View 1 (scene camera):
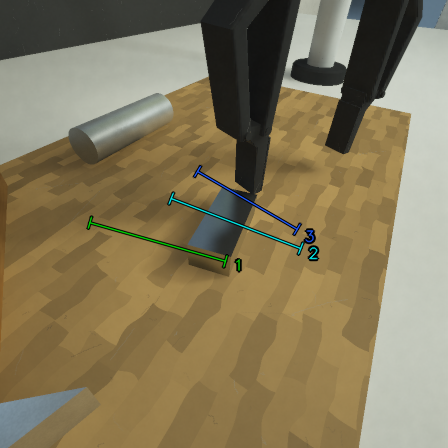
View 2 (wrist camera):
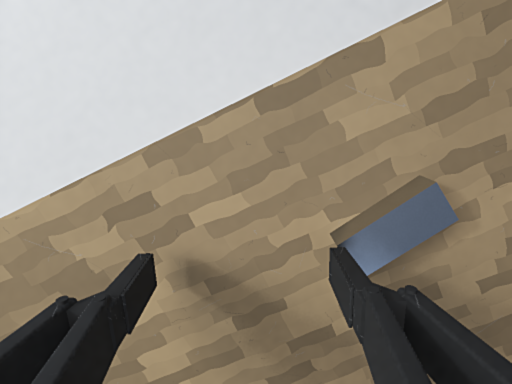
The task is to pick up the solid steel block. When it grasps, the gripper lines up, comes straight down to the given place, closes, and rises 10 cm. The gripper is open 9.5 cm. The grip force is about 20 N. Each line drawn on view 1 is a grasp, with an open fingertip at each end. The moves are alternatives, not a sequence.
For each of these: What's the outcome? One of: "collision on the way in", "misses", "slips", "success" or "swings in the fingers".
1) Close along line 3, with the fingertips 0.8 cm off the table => slips
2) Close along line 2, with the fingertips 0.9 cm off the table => success
